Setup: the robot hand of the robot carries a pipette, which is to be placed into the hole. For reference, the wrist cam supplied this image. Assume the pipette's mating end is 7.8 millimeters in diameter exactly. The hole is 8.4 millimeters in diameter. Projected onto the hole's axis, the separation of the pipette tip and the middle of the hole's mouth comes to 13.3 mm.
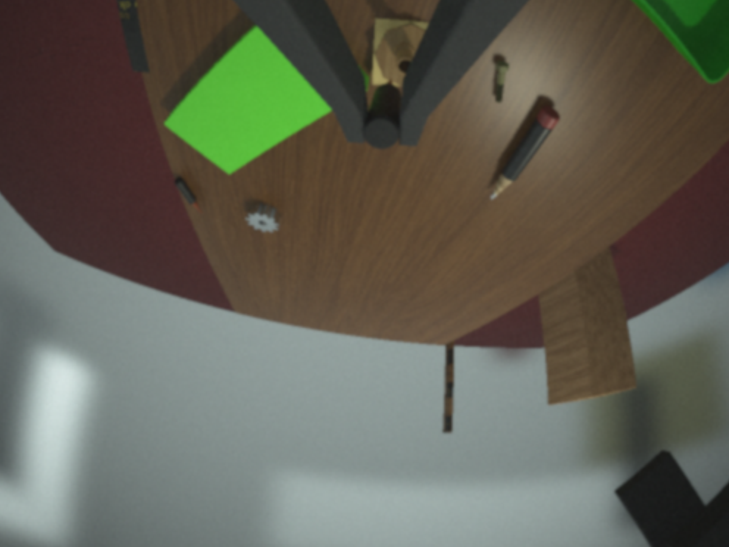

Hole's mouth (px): [405, 66]
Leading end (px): [390, 80]
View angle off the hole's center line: 13 degrees
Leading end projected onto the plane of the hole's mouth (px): [390, 74]
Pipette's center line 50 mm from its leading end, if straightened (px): [387, 112]
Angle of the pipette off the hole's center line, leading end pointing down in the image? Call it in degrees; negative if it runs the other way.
+1
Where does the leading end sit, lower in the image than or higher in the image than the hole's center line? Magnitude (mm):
Lower, 5.2 mm
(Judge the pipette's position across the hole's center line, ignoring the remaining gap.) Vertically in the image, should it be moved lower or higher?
Higher
